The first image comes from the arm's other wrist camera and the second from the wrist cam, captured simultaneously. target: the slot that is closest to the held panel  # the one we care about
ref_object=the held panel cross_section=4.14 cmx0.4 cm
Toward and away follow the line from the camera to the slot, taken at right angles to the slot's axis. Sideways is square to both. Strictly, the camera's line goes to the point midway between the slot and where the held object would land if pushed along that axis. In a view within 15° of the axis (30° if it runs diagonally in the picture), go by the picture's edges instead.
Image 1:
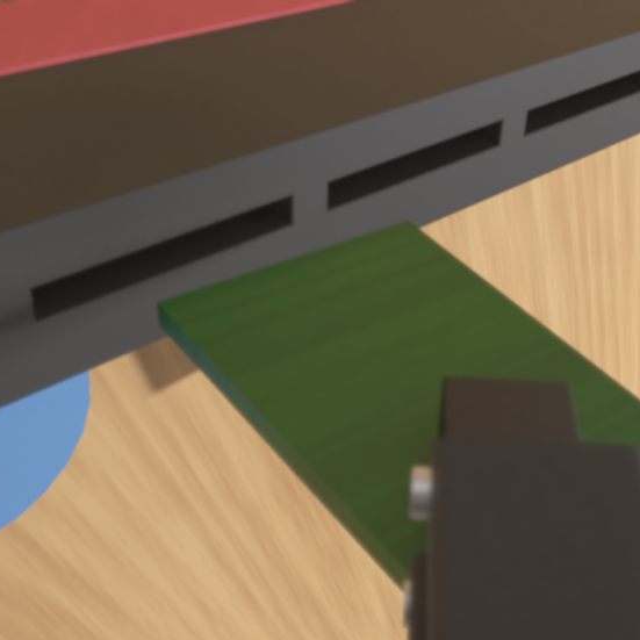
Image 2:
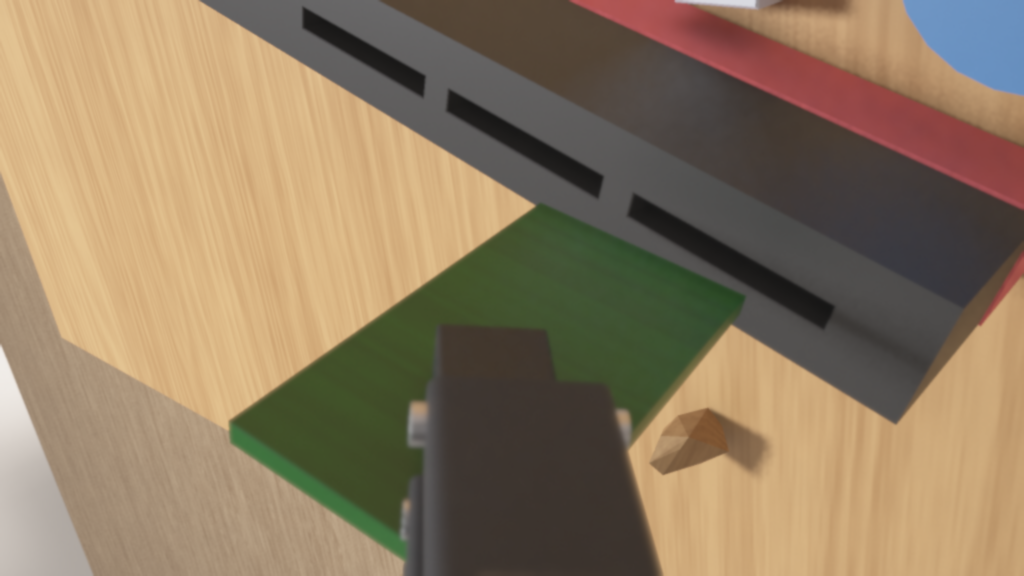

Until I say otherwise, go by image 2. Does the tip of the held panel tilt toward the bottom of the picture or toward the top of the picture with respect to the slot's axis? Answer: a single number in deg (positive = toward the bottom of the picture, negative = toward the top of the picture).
-6.5

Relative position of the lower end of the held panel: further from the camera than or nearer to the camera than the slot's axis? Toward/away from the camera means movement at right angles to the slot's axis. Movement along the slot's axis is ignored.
Further

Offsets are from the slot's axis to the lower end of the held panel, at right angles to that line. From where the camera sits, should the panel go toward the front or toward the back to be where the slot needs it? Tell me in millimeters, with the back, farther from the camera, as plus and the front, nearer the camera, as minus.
-5.6 mm

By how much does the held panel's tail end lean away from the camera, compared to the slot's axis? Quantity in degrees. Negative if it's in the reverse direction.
-4.7
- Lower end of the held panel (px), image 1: (291, 268)
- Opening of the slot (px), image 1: (175, 254)
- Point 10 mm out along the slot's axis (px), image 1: (218, 284)
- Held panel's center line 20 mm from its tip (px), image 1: (370, 339)
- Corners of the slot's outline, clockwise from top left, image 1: (31, 289), (292, 195), (292, 225), (36, 323)
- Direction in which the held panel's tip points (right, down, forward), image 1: [-0.66, -0.52, 0.54]
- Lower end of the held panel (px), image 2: (636, 255)
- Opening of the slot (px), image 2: (723, 258)
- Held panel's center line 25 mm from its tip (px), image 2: (564, 320)
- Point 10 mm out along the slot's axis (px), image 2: (694, 279)
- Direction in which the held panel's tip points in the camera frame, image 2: [0.55, -0.44, 0.71]
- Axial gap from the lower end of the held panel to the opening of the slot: 12.8 mm
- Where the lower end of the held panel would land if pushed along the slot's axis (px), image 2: (675, 231)
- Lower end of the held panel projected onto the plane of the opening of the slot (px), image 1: (236, 231)

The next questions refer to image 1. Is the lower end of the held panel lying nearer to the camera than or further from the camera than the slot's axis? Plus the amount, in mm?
7.3 mm further

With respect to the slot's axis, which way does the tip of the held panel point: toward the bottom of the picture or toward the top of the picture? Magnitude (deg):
6.3° up
